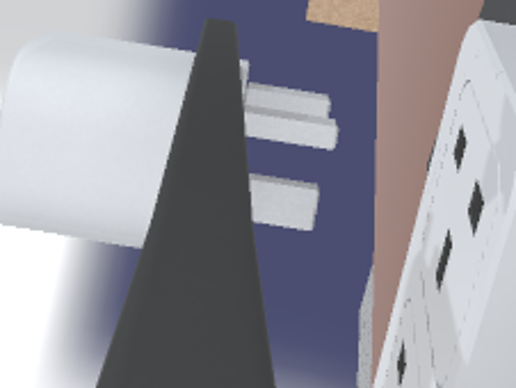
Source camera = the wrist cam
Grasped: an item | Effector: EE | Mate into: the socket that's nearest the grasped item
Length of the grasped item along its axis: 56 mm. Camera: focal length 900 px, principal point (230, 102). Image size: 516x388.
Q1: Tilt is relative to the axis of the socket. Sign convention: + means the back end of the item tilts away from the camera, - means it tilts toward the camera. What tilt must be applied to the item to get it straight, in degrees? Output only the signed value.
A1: +2.3
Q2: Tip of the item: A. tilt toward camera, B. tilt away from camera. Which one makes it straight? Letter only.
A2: A
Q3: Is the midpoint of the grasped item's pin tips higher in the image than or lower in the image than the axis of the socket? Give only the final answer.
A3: Higher
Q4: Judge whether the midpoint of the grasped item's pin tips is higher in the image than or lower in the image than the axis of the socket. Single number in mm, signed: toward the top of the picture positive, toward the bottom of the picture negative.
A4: +5.3
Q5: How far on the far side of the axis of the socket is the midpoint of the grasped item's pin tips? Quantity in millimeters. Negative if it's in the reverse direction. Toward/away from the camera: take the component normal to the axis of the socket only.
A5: +10.3
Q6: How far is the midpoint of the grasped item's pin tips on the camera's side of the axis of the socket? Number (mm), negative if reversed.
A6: -10.3
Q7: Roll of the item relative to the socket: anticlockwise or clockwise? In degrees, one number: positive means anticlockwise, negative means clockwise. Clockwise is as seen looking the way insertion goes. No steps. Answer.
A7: +11.2
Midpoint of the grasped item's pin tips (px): (323, 169)
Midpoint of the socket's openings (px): (453, 224)
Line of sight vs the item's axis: 84.4°
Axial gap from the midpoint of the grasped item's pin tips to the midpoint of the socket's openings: 23.1 mm
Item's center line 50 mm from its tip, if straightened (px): (61, 121)
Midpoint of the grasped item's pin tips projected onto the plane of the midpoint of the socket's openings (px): (447, 192)
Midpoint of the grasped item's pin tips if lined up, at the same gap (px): (321, 199)
